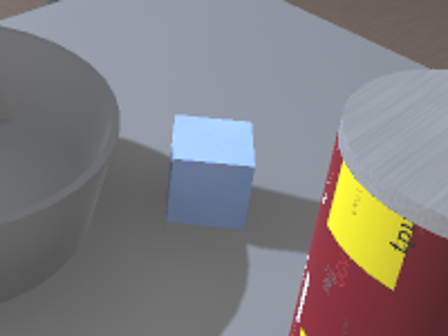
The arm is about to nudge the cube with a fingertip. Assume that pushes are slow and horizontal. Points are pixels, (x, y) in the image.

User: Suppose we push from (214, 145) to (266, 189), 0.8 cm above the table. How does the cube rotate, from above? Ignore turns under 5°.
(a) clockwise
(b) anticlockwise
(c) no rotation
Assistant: a
